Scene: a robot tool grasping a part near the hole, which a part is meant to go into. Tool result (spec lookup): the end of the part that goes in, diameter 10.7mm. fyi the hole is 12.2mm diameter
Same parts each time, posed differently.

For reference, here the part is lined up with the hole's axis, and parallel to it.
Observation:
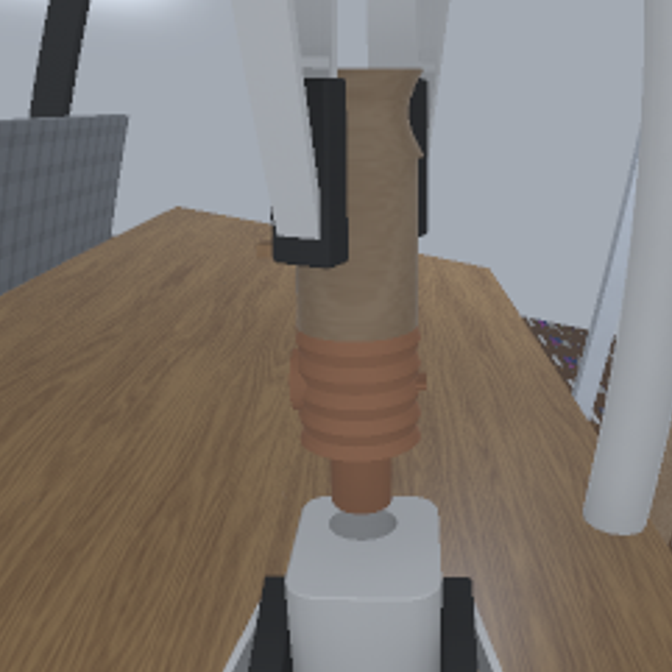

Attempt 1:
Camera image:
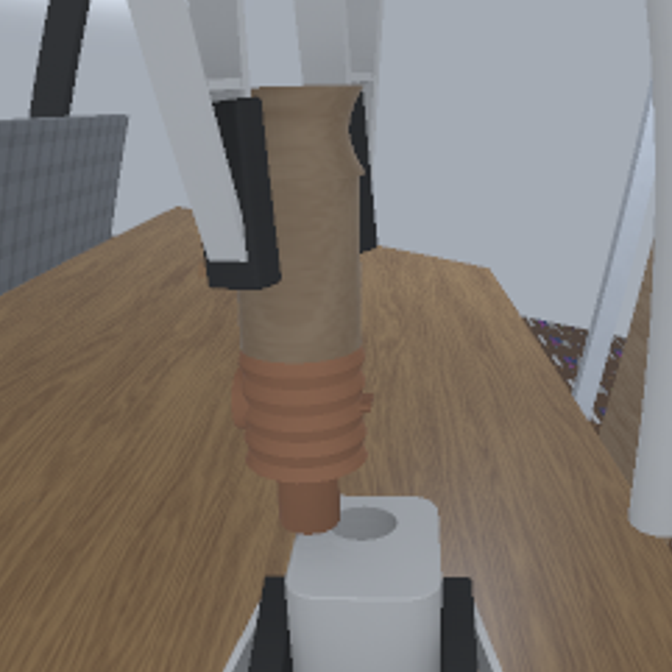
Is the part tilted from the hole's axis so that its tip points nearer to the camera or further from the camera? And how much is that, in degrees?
0 degrees

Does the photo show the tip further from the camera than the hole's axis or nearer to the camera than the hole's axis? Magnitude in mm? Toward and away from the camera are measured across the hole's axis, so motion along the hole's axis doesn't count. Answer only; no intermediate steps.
nearer, 2 mm

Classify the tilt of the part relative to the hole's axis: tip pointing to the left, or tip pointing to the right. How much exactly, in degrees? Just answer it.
0 degrees

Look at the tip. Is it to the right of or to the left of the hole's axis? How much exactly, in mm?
left, 9 mm
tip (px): (310, 520)
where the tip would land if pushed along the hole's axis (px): (310, 531)

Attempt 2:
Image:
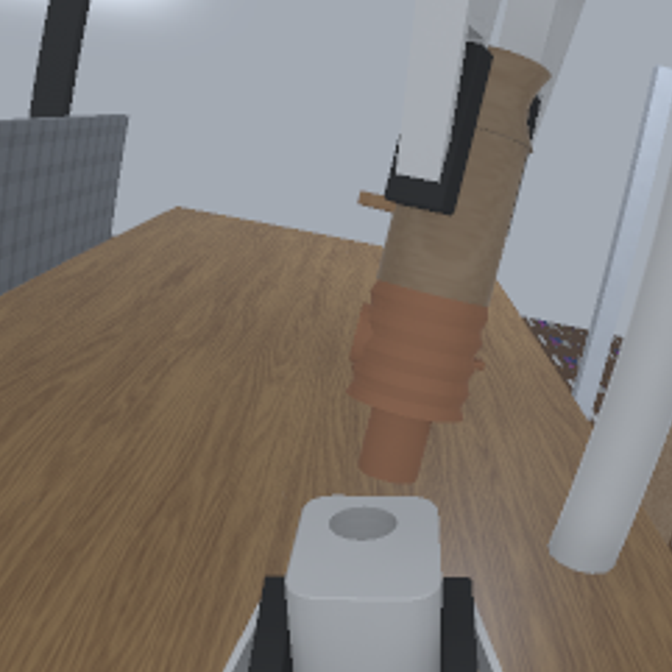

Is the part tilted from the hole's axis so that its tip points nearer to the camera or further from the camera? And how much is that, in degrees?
nearer, 11 degrees

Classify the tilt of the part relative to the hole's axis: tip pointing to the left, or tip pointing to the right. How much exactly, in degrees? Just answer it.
left, 15 degrees

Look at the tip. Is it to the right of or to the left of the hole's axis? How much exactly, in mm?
right, 4 mm
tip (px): (386, 473)
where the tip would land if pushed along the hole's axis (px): (387, 523)

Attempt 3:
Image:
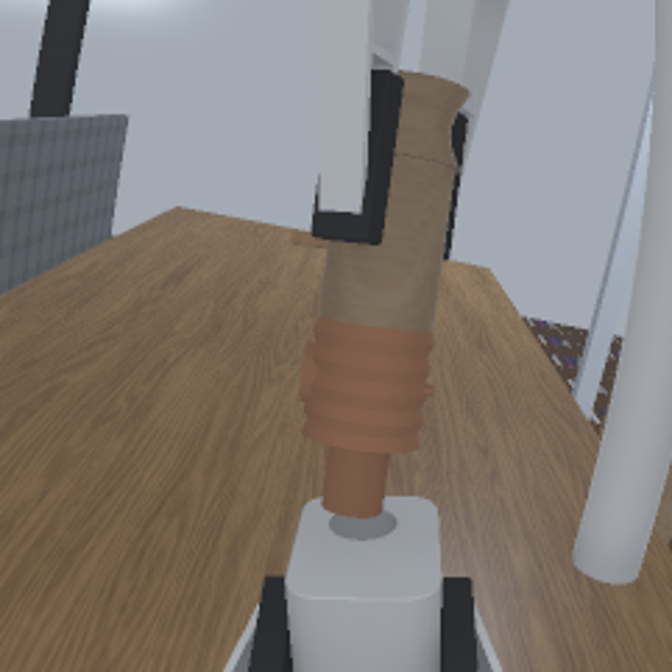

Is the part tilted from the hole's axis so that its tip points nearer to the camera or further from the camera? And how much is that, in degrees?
nearer, 13 degrees

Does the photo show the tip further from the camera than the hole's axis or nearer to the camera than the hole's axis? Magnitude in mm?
nearer, 3 mm

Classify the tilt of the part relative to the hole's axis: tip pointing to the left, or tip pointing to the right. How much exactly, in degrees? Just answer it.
left, 9 degrees

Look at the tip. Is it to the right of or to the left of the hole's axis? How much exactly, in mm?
left, 2 mm
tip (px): (351, 509)
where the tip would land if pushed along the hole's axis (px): (352, 532)
